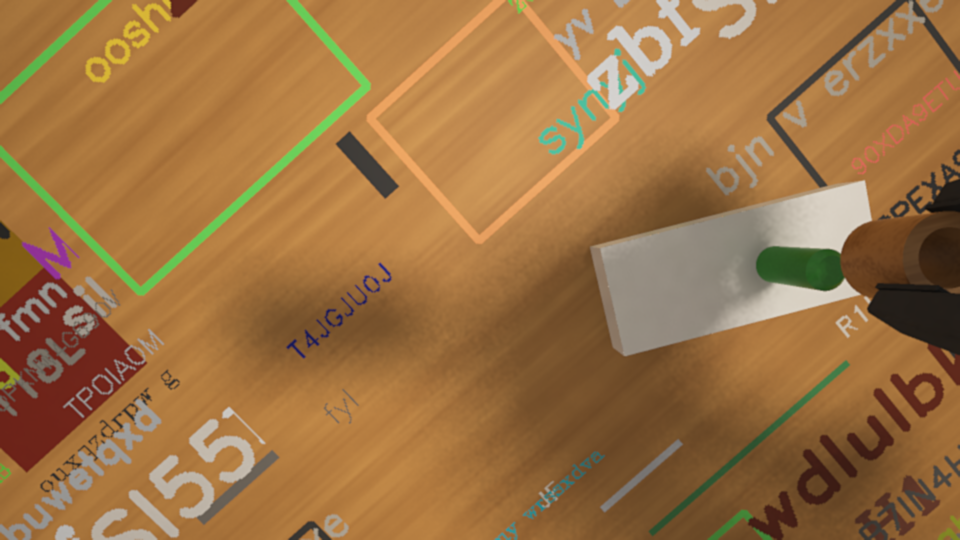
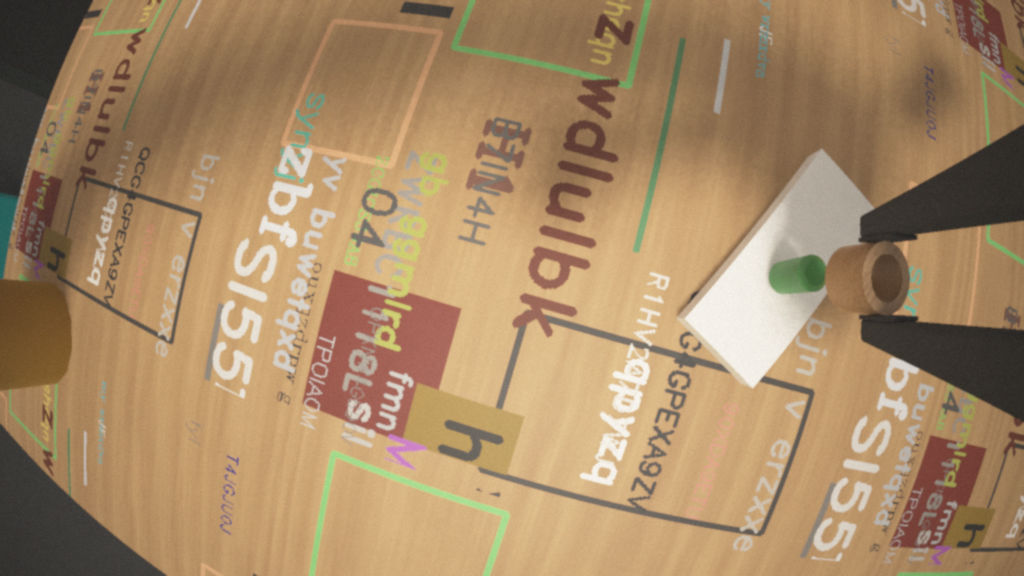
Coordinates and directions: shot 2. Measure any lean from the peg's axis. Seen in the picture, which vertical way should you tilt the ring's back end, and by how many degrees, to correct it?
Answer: Up, 3°
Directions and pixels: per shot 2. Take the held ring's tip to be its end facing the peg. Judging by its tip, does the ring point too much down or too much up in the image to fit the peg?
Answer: up
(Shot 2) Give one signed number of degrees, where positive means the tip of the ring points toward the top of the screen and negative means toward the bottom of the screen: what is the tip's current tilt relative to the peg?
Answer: 3
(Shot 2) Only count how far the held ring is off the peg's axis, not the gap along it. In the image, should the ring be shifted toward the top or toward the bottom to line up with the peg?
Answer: Toward the top
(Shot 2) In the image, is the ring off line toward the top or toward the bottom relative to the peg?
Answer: Toward the bottom
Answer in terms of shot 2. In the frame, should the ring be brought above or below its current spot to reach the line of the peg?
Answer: Above
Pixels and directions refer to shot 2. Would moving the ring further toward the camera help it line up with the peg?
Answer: Yes
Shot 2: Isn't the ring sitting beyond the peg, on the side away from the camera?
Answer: Yes
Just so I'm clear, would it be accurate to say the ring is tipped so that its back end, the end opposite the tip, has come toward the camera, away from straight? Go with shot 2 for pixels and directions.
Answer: No
